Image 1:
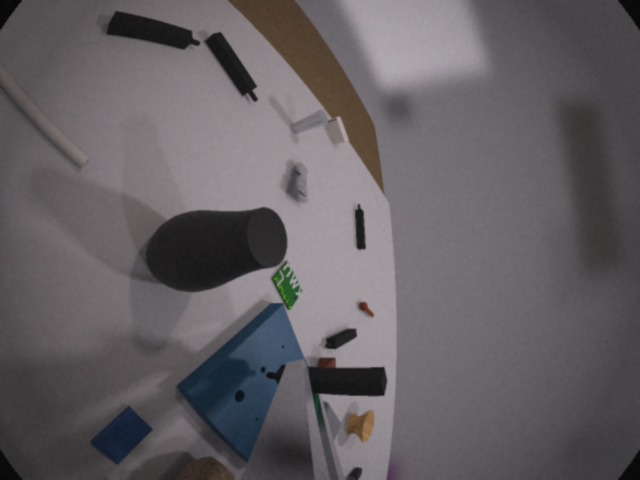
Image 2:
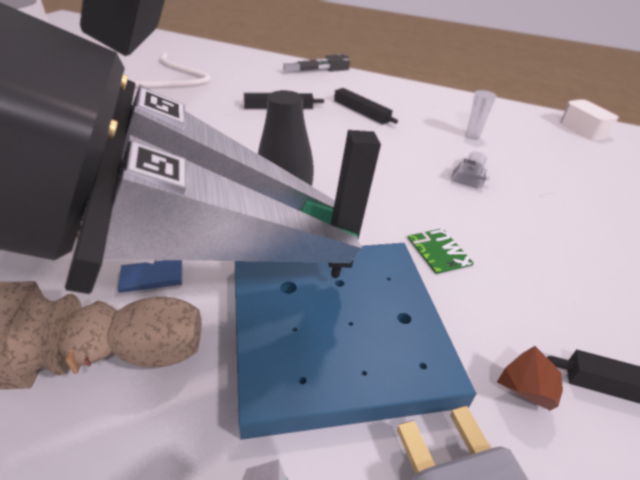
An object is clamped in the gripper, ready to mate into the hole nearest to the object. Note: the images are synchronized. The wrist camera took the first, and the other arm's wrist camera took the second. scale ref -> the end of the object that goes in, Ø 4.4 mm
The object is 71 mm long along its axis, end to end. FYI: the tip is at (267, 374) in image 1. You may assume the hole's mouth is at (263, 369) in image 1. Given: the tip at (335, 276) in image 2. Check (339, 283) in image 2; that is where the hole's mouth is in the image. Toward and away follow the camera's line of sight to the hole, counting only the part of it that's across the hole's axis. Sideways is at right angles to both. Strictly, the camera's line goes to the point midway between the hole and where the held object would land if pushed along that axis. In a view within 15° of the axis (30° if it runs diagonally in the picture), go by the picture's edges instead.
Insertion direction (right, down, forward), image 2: [-0.05, 0.76, 0.65]
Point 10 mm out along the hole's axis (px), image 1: (275, 372)
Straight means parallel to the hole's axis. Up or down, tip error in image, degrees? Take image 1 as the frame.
Down 5.2°
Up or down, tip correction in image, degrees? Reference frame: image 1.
Up 5.2°
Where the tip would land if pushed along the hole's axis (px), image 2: (334, 284)
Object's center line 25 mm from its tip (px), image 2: (343, 233)
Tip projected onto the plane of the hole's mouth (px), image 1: (260, 373)
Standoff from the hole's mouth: 5.6 mm
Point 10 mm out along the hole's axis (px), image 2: (341, 268)
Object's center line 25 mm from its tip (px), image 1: (302, 379)
